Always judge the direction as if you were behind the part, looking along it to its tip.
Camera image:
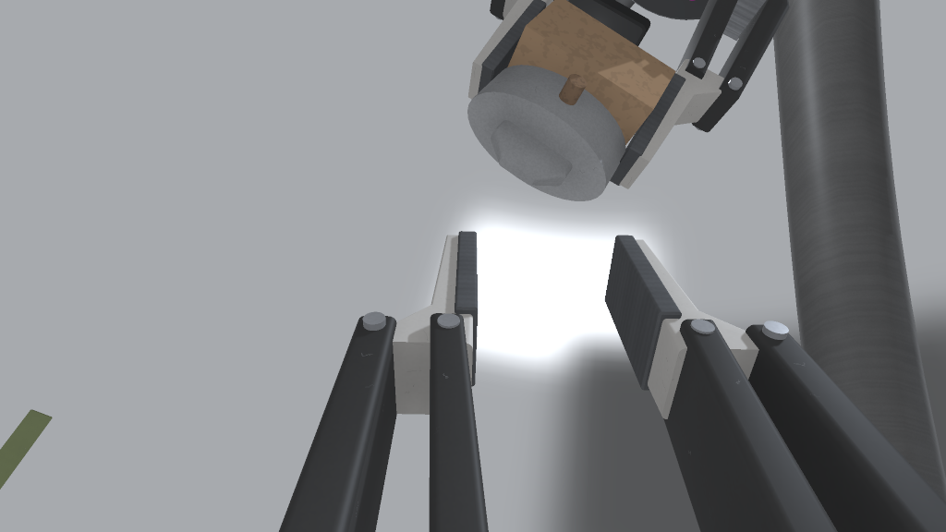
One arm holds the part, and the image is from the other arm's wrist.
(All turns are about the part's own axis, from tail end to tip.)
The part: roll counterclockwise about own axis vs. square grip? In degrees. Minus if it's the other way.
4
